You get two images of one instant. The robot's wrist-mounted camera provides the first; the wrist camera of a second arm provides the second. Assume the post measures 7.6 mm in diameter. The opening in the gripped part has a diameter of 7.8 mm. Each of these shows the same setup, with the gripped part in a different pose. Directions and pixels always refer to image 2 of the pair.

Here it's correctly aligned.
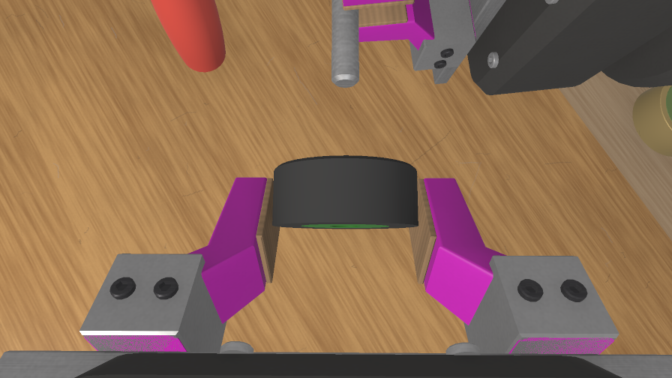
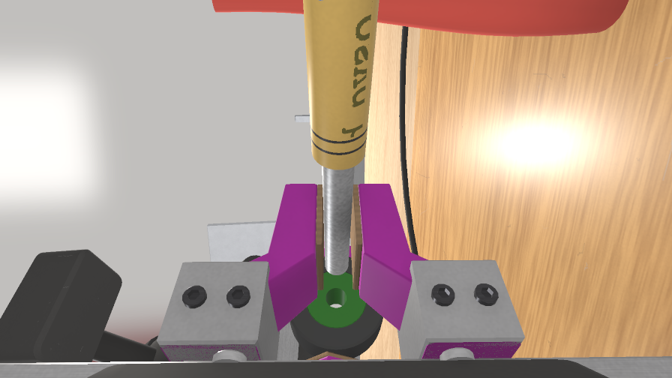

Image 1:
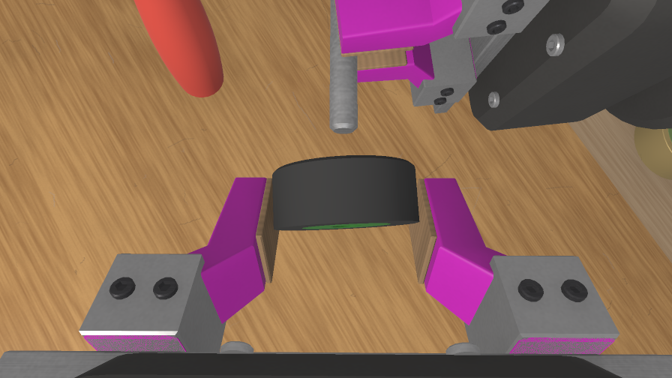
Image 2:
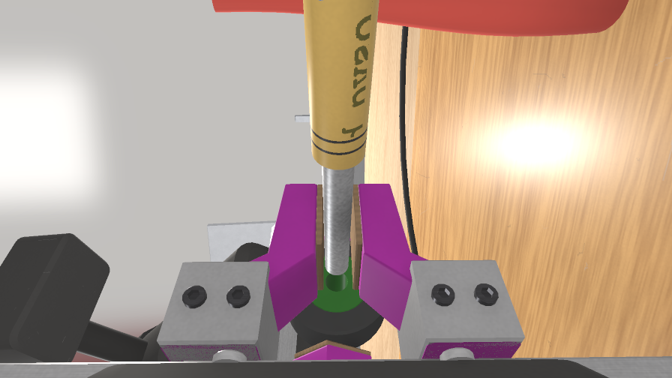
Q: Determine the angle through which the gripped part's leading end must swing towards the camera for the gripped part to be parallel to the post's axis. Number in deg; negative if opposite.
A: +3
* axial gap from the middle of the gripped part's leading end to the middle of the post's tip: 10.8 mm

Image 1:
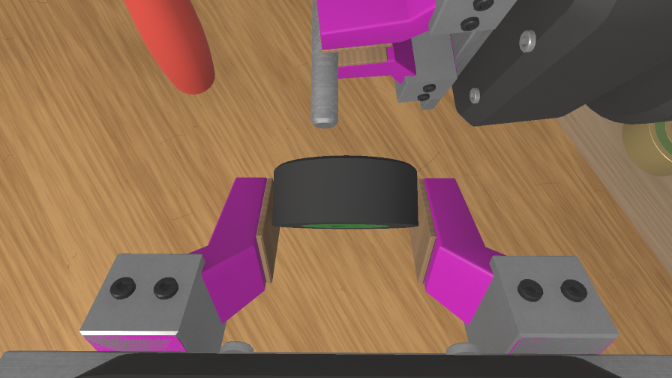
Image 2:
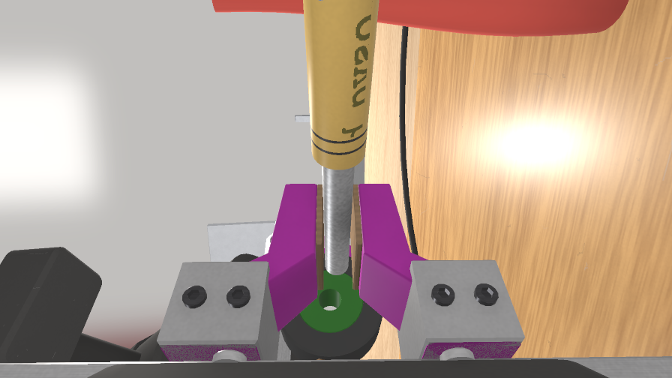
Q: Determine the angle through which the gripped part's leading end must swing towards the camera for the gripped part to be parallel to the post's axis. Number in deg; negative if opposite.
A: 0
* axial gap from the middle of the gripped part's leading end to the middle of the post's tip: 12.9 mm
